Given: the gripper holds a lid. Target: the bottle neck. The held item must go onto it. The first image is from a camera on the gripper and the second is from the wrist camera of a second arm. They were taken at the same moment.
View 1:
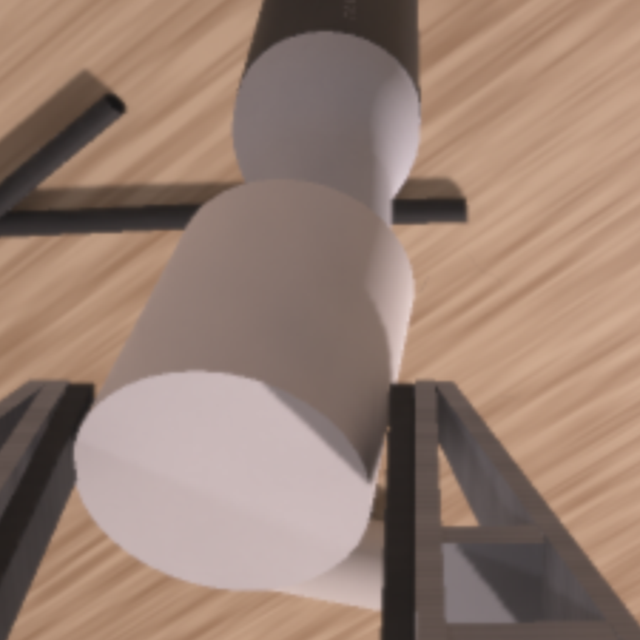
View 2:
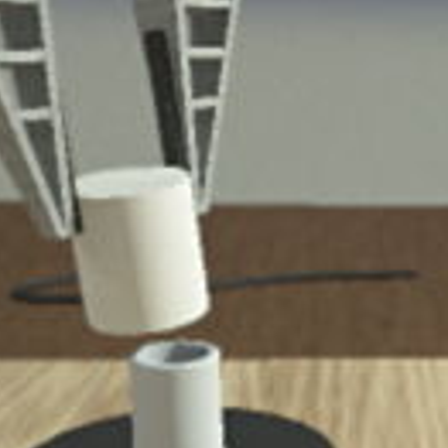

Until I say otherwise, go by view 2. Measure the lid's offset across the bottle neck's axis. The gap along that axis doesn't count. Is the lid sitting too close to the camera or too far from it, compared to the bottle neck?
Too far
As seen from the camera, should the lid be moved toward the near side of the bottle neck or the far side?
near
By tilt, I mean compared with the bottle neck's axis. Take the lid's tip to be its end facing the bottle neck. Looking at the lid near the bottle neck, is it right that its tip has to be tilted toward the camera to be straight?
Yes
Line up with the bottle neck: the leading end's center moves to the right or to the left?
Right
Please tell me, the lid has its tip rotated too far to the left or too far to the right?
Too far to the right.
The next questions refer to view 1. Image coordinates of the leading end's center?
(296, 278)
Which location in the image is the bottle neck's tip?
(307, 288)
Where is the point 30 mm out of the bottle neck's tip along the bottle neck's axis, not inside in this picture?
(279, 516)
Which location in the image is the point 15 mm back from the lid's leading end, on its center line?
(257, 386)
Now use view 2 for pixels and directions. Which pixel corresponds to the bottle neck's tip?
(174, 353)
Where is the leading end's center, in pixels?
(148, 312)
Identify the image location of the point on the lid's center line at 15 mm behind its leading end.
(136, 239)
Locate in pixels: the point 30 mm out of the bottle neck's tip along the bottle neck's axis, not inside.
(166, 198)
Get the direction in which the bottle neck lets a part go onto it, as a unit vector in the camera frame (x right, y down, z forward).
[-0.03, 0.96, 0.28]
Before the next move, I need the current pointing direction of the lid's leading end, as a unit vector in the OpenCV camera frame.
[0.04, 0.92, 0.38]
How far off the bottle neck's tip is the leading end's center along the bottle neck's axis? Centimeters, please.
0.7 cm
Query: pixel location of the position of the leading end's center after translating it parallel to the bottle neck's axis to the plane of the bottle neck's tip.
(150, 347)
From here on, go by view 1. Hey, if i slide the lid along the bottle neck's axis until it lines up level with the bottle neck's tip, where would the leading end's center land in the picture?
(301, 236)
